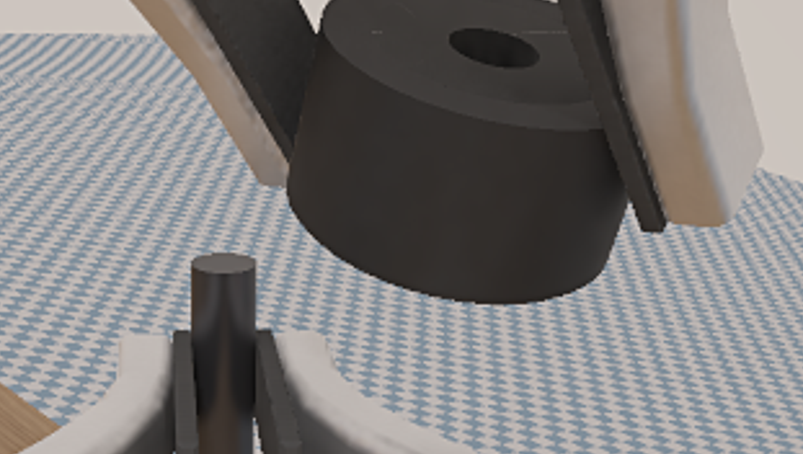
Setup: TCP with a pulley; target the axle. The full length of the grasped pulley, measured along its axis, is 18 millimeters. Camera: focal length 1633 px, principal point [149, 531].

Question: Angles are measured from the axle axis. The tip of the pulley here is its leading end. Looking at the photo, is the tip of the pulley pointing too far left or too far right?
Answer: It's pointing too far left.

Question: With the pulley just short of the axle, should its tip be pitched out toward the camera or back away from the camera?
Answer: Out toward the camera

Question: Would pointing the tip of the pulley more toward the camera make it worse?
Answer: No

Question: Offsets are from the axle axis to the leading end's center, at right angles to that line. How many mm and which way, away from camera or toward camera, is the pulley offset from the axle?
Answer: 18.8 mm toward the camera.

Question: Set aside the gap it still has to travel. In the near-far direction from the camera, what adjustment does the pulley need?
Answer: Move it farther from the camera.

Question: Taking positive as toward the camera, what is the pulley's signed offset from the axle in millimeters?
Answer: +18.8 mm

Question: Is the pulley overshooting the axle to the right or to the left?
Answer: right

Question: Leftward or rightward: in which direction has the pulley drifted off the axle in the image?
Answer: Rightward

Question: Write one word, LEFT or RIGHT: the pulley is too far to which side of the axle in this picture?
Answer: RIGHT
